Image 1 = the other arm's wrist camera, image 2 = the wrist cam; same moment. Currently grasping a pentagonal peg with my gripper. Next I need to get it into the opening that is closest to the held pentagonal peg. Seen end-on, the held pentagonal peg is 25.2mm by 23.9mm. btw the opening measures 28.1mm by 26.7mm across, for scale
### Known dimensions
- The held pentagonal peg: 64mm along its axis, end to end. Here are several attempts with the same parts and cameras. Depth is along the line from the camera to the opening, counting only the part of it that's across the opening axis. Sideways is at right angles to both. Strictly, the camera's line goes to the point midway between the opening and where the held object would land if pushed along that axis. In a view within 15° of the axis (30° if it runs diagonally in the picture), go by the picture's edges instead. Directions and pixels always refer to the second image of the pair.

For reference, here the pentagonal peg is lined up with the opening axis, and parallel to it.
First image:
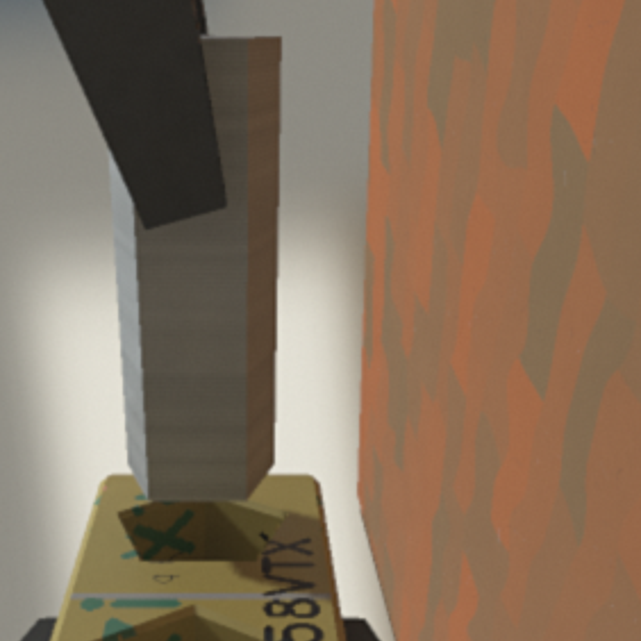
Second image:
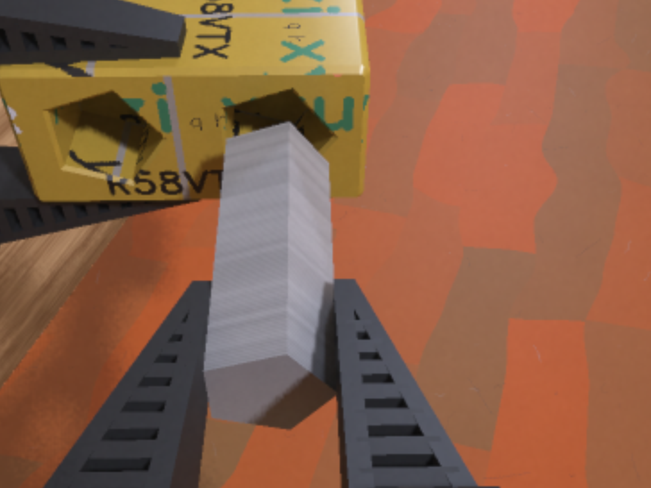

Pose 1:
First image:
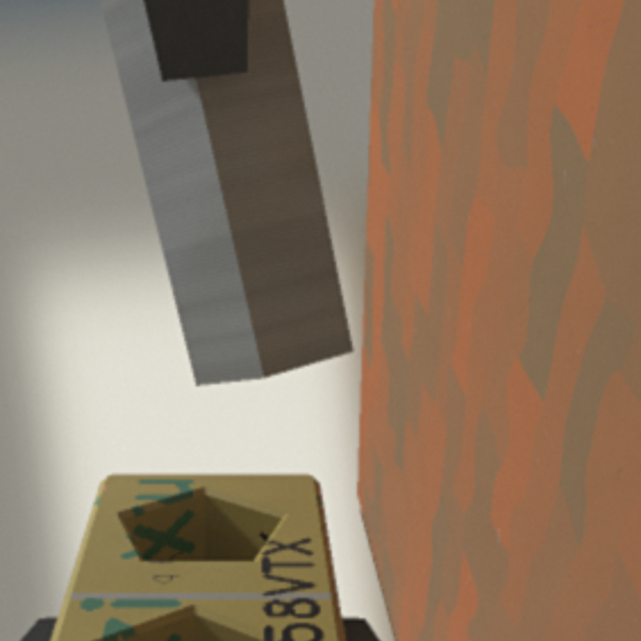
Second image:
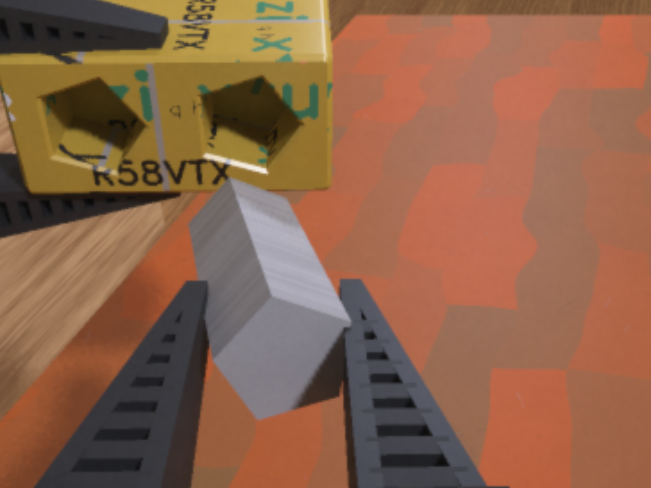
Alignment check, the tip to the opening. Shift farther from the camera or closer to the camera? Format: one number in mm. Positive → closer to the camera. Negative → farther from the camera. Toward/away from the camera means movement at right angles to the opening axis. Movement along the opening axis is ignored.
12.5

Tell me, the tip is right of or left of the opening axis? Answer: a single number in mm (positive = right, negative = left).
1.2
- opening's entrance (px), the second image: (247, 126)
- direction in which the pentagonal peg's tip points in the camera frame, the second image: [-0.21, -0.38, 0.90]

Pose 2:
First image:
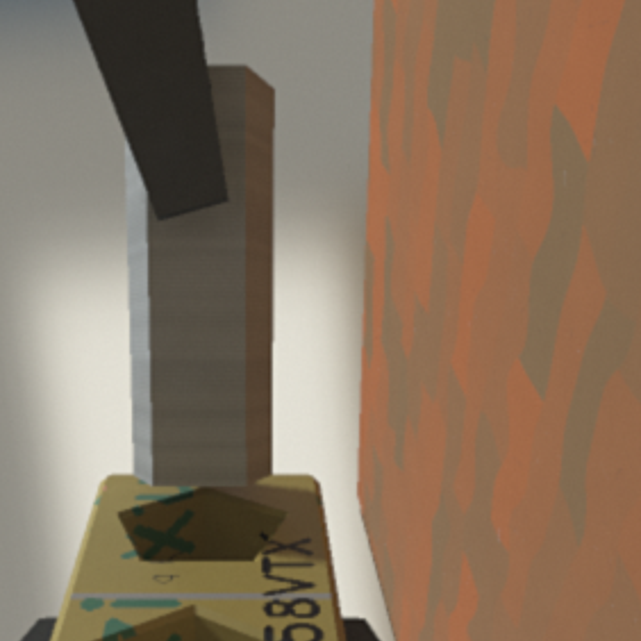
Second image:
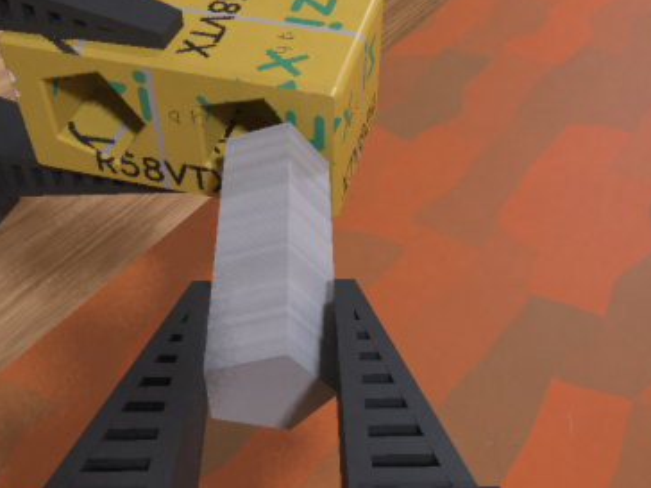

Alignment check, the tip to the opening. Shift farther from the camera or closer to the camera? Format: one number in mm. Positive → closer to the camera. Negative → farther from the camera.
-3.3

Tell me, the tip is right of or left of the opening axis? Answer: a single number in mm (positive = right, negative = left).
7.6
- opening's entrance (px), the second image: (248, 145)
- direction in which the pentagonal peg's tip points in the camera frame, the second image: [-0.01, -0.72, 0.70]
